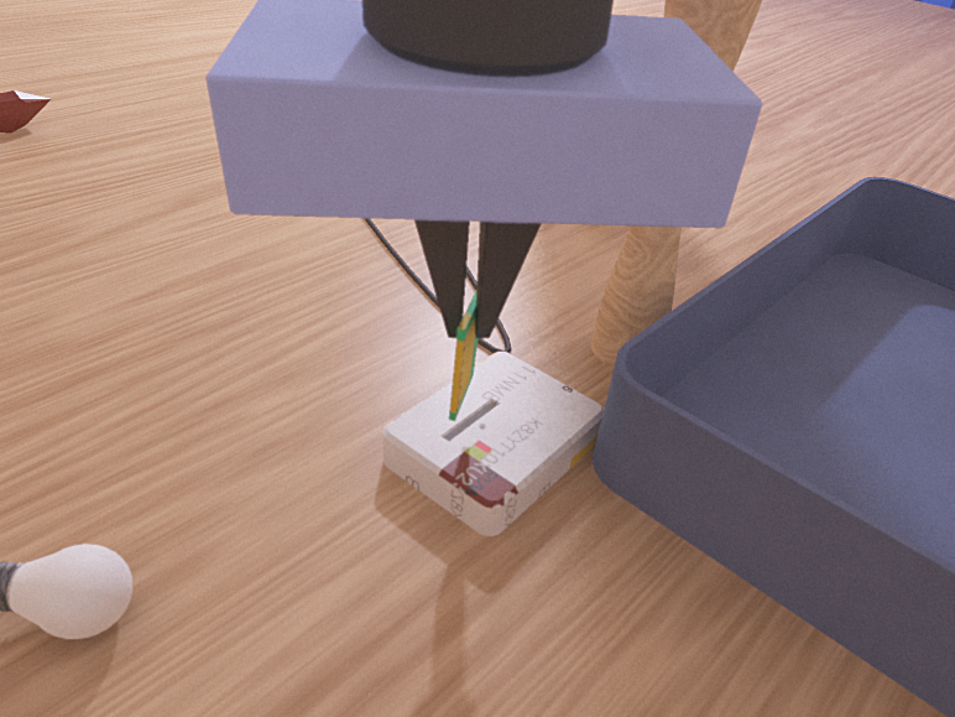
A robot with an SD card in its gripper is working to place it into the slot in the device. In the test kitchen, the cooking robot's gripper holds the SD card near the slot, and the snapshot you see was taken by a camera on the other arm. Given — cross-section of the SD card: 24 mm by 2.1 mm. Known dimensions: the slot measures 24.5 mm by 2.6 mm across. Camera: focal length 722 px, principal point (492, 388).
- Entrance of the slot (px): (471, 419)
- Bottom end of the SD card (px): (461, 397)
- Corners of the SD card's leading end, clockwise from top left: (467, 374), (473, 375), (455, 422), (448, 420)
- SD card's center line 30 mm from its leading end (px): (470, 313)
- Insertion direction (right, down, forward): [-0.08, 0.77, 0.64]
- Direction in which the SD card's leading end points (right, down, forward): [-0.11, 0.79, 0.60]
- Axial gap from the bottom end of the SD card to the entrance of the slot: 13 mm
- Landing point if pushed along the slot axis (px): (459, 429)
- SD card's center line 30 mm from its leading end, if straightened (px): (467, 315)

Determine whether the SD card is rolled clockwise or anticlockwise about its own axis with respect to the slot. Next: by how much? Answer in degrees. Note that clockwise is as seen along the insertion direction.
Anticlockwise, 27 deg

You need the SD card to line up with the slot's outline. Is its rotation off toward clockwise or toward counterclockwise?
It's off toward counterclockwise.

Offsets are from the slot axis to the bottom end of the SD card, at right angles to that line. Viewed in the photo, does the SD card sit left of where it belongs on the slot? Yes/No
Yes

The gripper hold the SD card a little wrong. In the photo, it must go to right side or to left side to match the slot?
Right side

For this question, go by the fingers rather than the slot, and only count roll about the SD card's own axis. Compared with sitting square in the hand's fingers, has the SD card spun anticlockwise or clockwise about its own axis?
Clockwise

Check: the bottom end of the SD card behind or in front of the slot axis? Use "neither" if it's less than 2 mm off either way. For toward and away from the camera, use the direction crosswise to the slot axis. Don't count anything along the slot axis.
In front

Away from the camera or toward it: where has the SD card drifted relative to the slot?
Toward it

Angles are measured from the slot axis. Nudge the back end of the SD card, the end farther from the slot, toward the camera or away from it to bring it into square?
Toward the camera

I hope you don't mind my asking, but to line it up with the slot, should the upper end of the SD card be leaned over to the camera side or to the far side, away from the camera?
Camera side

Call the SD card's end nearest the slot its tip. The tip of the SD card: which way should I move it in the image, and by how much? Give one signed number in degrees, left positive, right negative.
-2°
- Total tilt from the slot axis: 3 deg
